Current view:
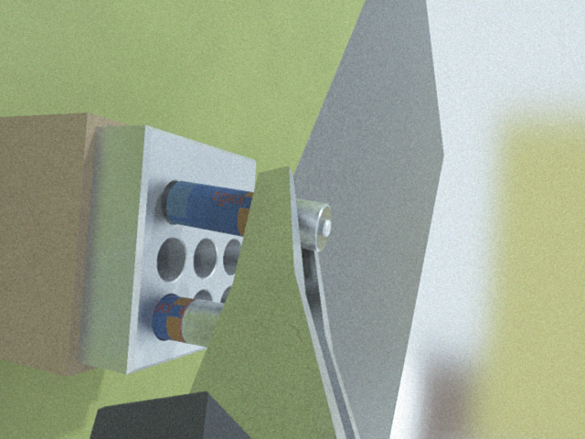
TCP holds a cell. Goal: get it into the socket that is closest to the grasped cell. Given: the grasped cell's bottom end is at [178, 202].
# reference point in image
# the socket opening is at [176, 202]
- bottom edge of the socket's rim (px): [176, 224]
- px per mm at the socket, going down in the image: 3.0
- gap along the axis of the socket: 2.7 mm
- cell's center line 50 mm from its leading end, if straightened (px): [320, 209]
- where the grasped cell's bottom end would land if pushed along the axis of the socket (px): [172, 202]
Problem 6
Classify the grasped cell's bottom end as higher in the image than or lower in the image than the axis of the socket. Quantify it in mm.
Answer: higher, 0.2 mm
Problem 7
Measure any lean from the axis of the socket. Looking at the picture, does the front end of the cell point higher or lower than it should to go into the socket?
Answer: higher
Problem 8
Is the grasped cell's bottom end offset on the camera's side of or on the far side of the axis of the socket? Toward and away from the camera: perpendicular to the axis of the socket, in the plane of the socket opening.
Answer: camera's side
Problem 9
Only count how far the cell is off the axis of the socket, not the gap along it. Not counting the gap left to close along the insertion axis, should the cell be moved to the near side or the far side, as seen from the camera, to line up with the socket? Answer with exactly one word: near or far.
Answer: far
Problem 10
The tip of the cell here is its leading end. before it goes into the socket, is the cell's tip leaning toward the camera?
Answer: yes
